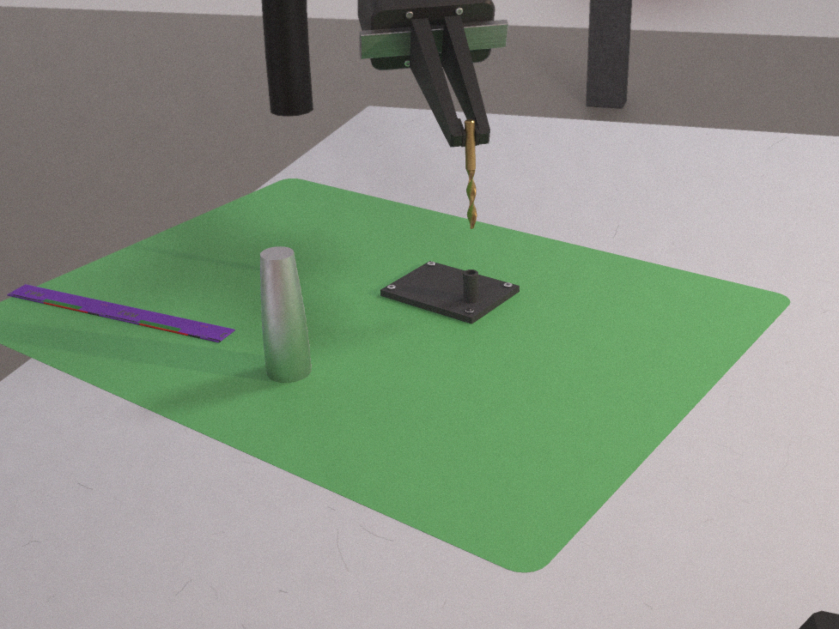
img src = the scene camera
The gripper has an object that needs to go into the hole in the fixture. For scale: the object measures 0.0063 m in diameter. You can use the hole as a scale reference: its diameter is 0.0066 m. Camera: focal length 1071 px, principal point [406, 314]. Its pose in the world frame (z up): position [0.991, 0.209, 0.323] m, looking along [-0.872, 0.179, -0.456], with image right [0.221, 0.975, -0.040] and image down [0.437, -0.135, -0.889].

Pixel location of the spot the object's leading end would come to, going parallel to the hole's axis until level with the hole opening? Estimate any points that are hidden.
[472, 273]
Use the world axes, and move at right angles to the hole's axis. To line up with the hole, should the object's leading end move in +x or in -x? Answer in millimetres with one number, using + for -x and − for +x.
+2.7
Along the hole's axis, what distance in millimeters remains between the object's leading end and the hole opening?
32.6 mm
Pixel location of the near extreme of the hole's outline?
[470, 274]
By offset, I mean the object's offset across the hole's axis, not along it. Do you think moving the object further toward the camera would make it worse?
Yes
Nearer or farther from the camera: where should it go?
farther
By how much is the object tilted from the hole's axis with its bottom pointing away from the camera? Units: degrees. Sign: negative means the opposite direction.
-2
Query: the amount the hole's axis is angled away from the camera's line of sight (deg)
65°
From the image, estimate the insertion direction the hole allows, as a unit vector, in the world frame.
[0.00, 0.00, -1.00]
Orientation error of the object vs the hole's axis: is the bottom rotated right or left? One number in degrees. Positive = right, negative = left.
+1
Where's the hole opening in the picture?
[470, 272]
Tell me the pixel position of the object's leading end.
[472, 227]
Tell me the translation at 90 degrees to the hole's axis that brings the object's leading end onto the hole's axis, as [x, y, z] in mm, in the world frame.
[-2.7, -0.7, 0.0]
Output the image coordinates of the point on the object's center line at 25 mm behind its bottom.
[471, 189]
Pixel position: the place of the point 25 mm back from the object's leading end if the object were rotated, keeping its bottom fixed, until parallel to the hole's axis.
[471, 190]
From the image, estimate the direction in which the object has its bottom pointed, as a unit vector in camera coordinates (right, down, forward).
[0.05, 0.90, 0.43]
